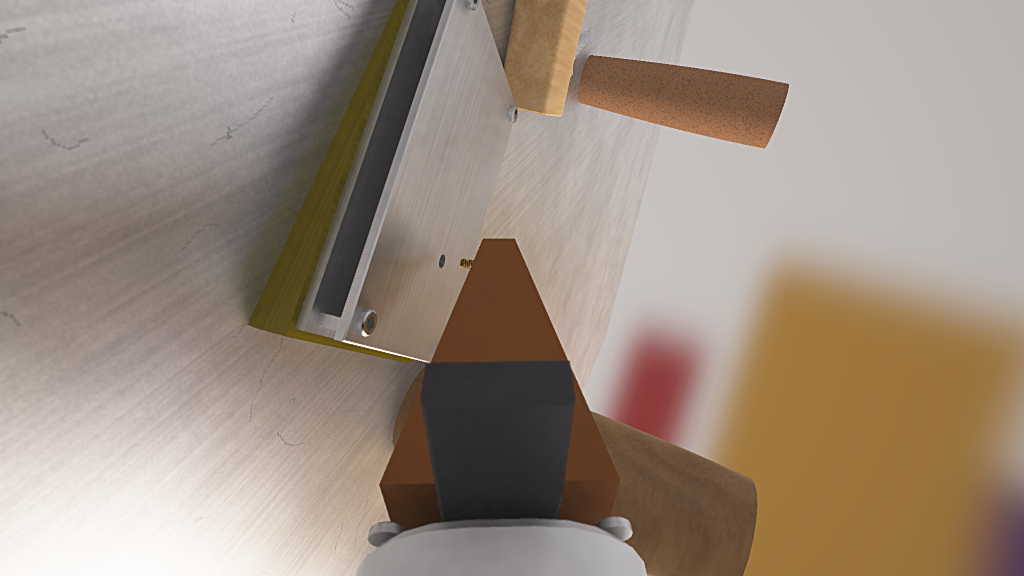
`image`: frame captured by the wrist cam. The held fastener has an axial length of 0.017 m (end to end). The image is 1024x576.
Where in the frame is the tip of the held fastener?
(461, 262)
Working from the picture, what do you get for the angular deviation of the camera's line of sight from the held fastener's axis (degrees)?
65.2°
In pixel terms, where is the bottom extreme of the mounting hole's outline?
(440, 268)
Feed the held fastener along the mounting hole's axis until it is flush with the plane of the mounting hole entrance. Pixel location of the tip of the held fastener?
(443, 258)
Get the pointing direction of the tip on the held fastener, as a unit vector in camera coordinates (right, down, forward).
[-0.94, -0.14, 0.32]
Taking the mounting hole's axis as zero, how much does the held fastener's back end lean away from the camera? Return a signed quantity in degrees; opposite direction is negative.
-4.0
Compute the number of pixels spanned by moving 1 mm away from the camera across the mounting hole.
1.3
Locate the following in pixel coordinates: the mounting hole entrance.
(442, 261)
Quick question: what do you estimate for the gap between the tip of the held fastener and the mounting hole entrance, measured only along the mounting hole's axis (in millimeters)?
6 mm
